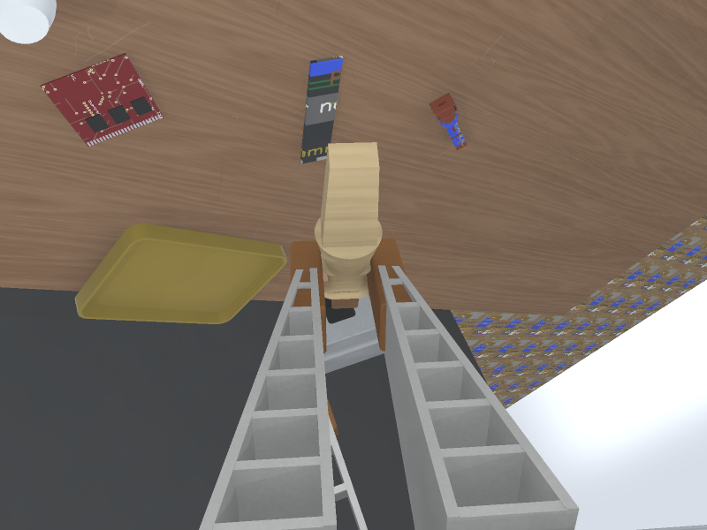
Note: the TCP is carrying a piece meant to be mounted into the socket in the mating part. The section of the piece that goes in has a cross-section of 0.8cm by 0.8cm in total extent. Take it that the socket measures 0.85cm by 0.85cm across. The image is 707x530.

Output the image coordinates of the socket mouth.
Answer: [338, 307]

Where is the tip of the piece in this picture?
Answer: [344, 297]

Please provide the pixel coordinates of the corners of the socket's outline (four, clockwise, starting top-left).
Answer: [321, 299], [346, 291], [355, 314], [329, 323]

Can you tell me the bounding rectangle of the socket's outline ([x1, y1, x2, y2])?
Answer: [321, 291, 355, 323]

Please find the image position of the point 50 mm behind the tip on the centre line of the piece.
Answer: [350, 203]

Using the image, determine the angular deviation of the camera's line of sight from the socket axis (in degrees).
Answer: 22°

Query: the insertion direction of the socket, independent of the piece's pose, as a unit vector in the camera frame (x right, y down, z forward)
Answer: [0.01, 0.43, 0.90]

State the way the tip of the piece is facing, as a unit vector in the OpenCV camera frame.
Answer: [-0.05, 0.50, 0.87]

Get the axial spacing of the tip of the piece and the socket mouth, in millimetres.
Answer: 6.0 mm

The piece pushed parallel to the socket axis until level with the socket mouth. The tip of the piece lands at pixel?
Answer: [344, 304]

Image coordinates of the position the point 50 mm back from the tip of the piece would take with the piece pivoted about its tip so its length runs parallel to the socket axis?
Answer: [338, 215]

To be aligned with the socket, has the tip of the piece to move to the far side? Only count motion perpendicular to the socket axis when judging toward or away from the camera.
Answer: No

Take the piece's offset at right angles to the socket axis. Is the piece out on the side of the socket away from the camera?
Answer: Yes

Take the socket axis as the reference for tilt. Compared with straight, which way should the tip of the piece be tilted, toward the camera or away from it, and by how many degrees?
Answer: Away from the camera, 4°

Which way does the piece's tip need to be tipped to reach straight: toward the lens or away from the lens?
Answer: Away from the lens, by 4°.

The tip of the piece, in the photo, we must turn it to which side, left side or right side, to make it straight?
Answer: right

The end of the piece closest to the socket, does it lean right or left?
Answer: It leans left.

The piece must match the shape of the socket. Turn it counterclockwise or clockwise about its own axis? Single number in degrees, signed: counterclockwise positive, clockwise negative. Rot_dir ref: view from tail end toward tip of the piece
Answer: 16

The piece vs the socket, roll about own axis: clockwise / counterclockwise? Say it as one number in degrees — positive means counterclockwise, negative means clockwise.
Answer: -16
